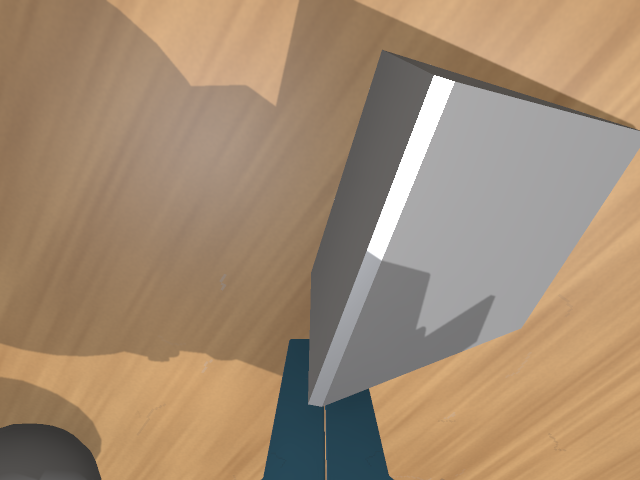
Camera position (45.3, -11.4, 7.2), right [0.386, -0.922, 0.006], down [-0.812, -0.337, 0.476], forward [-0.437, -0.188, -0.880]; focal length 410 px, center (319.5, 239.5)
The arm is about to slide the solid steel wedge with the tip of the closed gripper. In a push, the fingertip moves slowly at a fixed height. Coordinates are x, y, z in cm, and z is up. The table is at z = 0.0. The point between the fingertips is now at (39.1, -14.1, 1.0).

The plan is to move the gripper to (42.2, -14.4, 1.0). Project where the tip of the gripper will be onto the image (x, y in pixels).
(405, 273)

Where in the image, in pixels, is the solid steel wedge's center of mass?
(444, 225)

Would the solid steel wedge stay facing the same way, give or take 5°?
Yes.
